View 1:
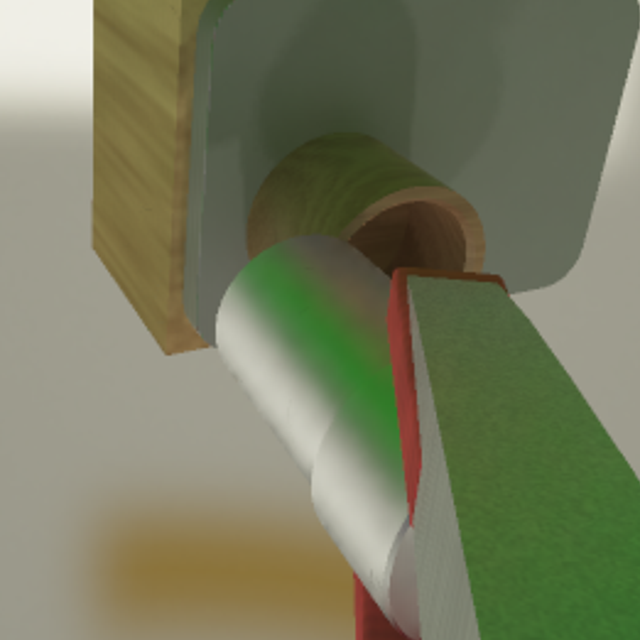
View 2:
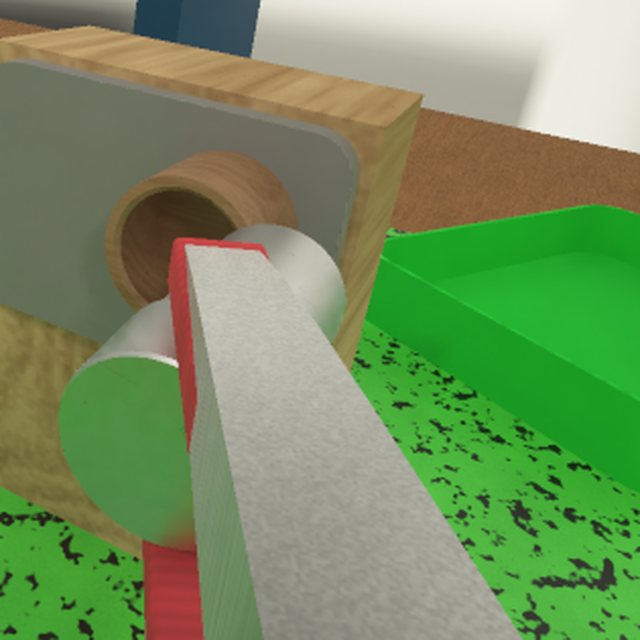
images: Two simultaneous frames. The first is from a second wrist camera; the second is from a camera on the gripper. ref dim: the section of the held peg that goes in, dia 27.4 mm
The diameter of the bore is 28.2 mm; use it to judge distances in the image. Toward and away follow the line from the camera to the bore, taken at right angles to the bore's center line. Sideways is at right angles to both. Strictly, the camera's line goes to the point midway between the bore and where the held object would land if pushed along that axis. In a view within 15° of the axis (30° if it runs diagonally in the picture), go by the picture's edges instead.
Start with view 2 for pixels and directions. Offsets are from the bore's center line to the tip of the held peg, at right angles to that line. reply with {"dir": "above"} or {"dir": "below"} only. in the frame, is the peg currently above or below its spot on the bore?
{"dir": "below"}
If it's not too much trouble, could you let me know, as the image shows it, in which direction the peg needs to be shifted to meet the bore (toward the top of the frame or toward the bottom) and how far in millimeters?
Toward the top of the frame, 17.0 mm
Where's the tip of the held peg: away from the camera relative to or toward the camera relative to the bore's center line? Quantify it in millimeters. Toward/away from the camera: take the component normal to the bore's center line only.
Toward, 12.6 mm
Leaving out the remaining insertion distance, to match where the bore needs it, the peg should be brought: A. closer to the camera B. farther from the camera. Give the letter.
B
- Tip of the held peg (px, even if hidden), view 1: (293, 309)
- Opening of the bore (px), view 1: (402, 280)
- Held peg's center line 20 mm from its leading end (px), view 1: (352, 374)
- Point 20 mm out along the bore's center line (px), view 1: (473, 341)
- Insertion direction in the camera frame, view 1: [-0.49, -0.44, 0.75]
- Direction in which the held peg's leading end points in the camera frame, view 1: [-0.45, -0.41, 0.79]
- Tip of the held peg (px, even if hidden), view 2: (275, 287)
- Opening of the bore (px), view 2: (177, 258)
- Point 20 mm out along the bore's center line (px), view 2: (131, 293)
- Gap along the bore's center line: 0.9 mm
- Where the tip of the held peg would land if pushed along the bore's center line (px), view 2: (277, 286)
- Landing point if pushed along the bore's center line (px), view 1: (290, 306)
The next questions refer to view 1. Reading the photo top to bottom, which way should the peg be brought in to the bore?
Toward the top
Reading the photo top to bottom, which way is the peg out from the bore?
Toward the bottom
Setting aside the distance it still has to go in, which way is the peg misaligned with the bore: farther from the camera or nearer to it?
Nearer
